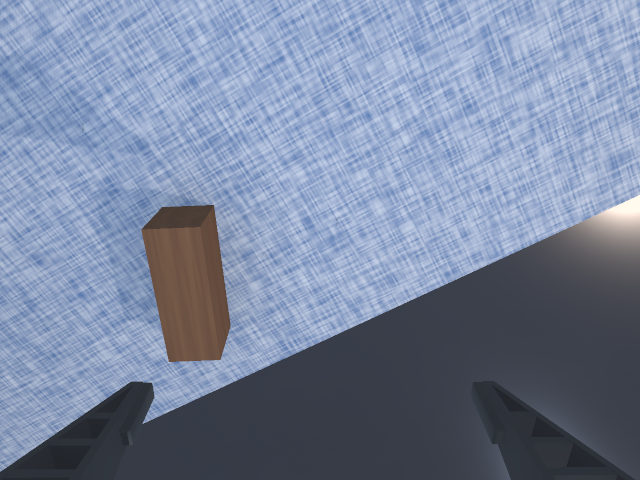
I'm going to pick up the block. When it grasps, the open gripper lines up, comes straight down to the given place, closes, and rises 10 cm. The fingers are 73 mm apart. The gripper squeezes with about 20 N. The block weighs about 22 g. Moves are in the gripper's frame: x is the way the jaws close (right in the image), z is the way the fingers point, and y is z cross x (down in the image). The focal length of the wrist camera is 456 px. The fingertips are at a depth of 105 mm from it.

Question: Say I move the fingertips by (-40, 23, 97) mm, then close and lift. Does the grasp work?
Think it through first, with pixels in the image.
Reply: Open fingertips: (139, 278) and (304, 278)
Their height above the table: 8 mm
Way in: clear.
The fingers overlap it by 18 mm from their tips.
Width at the pads: 22 mm
Once gripped, the pads press on it head-on.
Weight: about 22 g
Center of mass: (191, 283), 1 mm horizontally from the middle of where it's gripped
The pads can hold that.
Answer: Yes.
